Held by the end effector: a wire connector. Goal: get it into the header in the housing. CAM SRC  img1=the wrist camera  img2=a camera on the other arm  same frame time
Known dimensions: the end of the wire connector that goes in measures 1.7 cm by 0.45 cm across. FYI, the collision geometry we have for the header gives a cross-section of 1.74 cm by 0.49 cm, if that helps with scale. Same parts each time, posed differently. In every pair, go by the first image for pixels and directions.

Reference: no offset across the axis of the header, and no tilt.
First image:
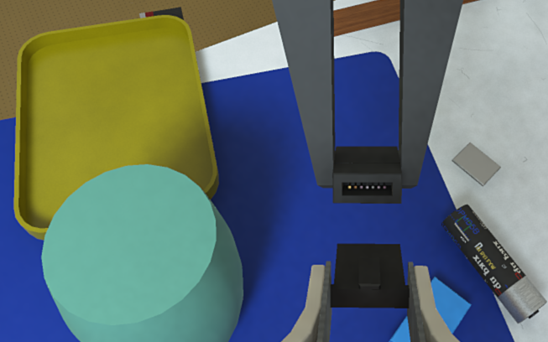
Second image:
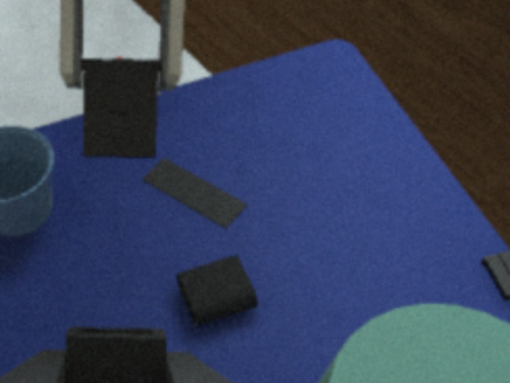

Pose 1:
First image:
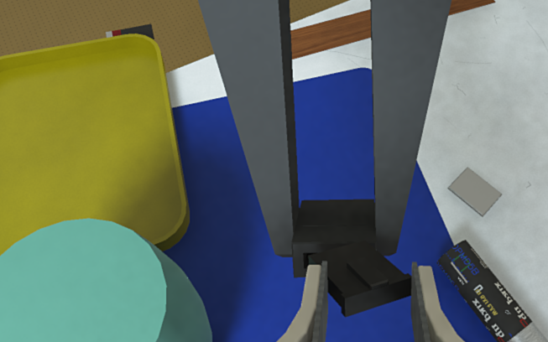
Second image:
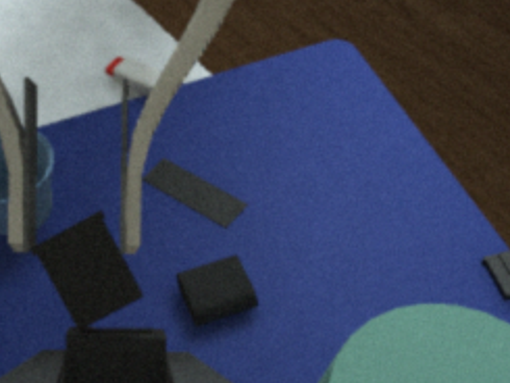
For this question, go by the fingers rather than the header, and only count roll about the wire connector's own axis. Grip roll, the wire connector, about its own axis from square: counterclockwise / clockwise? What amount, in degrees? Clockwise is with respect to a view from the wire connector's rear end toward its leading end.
0°
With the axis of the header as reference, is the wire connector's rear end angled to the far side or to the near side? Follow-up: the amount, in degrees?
3° to the near side
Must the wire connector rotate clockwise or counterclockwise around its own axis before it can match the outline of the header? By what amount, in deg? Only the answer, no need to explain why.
1° counterclockwise
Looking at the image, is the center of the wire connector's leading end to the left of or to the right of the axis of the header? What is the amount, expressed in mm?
0.6 mm right
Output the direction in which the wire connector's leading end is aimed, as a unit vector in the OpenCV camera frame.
[-0.46, -0.23, 0.86]

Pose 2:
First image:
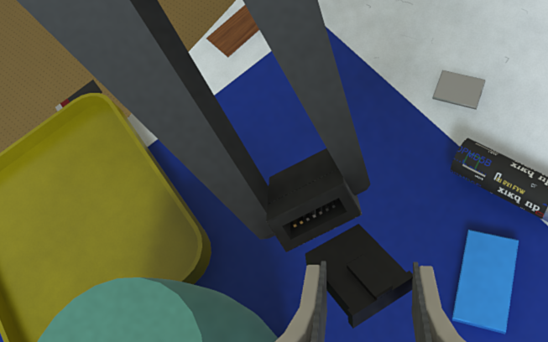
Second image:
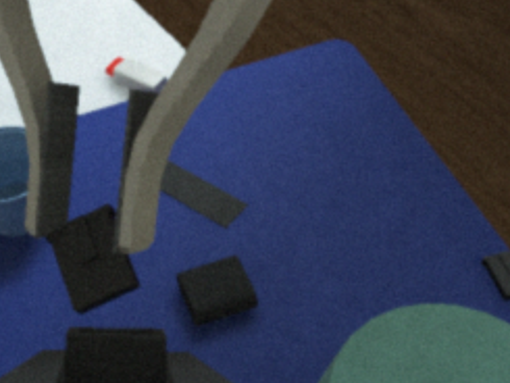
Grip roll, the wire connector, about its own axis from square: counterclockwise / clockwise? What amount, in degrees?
1° counterclockwise
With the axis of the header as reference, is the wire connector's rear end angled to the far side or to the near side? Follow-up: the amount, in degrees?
17° to the far side
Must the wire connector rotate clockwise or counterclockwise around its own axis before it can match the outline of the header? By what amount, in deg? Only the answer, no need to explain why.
18° counterclockwise
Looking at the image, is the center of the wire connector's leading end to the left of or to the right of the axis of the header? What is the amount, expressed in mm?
4.0 mm right
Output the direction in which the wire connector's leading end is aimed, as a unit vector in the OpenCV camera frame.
[-0.57, -0.46, 0.68]
